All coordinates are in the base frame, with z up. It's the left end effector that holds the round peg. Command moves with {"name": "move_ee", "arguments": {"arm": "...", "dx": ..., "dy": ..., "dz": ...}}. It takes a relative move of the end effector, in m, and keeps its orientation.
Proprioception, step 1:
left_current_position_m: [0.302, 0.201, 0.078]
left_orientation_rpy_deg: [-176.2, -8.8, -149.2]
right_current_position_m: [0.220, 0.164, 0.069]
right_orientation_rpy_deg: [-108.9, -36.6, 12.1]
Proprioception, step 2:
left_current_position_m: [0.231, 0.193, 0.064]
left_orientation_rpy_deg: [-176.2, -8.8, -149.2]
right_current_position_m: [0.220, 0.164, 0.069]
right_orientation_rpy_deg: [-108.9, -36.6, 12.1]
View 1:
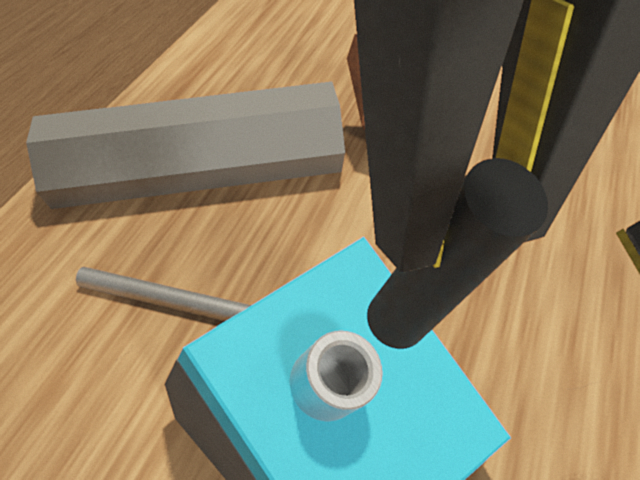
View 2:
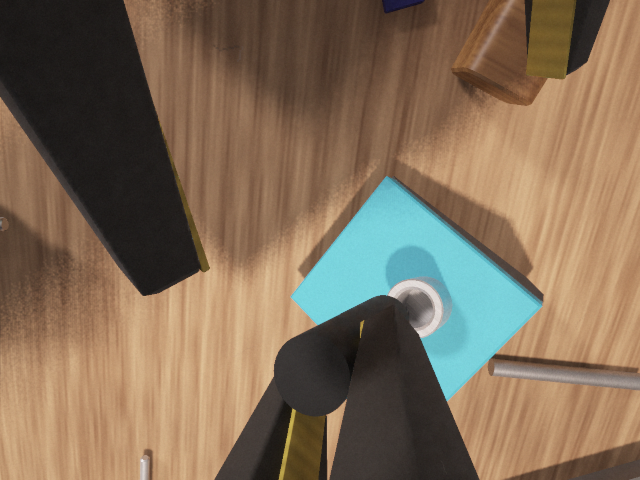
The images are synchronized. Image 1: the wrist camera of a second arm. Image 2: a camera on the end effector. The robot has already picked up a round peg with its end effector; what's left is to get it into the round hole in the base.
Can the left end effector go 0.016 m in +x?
{"name": "move_ee", "arguments": {"arm": "left", "dx": 0.016, "dy": 0.000, "dz": 0.000}}
